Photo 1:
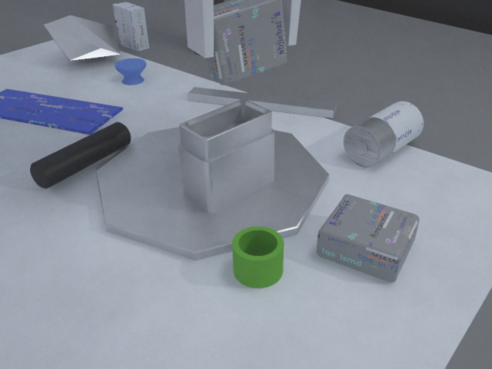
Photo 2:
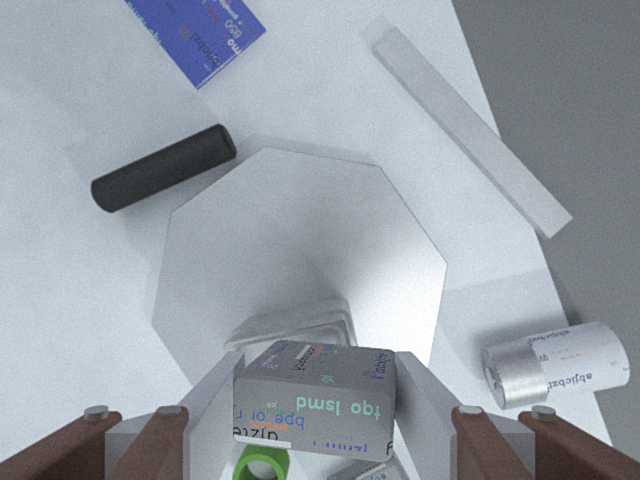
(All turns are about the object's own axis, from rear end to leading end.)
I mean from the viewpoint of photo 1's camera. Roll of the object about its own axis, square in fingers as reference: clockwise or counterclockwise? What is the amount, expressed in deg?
clockwise, 2 deg
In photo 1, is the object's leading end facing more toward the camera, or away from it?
away
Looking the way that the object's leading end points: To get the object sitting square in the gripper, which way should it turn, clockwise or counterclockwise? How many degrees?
counterclockwise, 2 deg
